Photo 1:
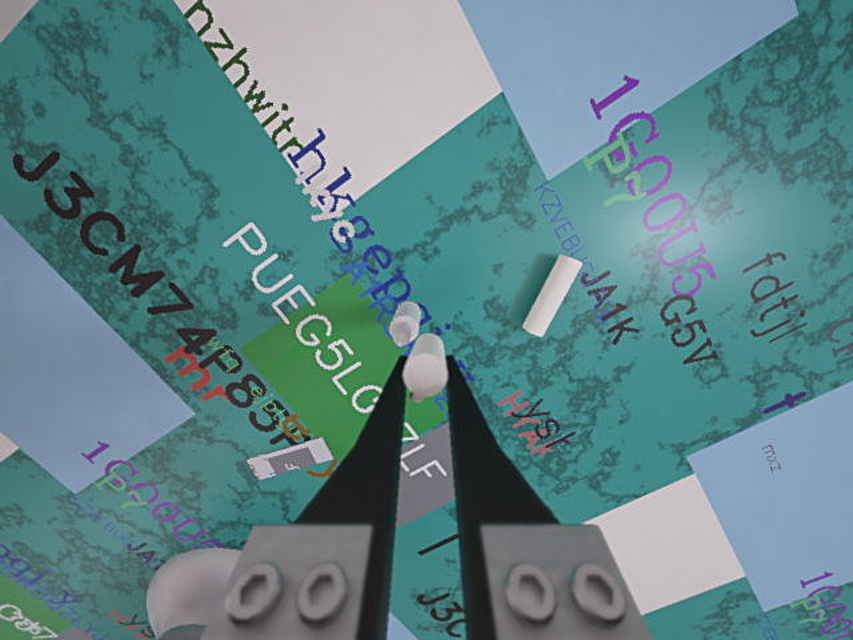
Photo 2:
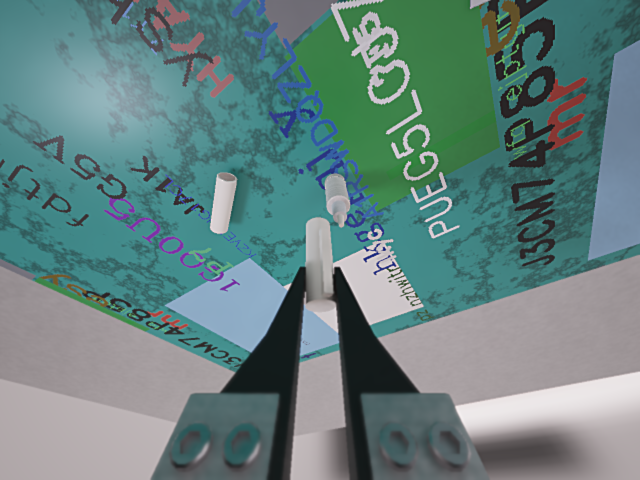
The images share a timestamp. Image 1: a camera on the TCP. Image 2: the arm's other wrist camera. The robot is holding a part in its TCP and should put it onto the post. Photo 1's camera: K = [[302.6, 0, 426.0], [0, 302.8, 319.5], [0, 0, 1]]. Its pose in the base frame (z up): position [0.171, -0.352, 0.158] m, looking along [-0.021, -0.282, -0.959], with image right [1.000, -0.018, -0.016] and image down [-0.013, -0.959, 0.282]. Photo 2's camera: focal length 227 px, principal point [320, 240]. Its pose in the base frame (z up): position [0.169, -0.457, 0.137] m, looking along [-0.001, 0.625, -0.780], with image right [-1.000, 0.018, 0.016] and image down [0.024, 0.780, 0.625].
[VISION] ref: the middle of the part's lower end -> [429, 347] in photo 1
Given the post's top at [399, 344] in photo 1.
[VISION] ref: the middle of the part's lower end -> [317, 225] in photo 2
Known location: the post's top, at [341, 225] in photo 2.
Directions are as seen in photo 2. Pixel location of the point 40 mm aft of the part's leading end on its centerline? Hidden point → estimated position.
[320, 305]
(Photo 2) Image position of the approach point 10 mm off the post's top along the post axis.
[343, 238]
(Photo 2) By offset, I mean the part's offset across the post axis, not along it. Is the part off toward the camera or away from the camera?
toward the camera
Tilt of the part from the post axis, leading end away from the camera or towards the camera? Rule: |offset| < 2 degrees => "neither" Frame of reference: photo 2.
towards
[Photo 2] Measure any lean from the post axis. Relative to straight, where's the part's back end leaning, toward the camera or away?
It's leaning away from the camera.
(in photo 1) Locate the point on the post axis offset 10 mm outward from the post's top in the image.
[397, 354]
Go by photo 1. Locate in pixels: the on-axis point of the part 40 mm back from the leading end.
[425, 375]
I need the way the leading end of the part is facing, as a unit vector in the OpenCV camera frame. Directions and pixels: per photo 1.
[0.03, -0.09, 1.00]
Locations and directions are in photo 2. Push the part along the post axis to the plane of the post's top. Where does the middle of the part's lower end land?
[317, 224]
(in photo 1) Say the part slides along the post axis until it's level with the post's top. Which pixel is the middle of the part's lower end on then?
[429, 346]
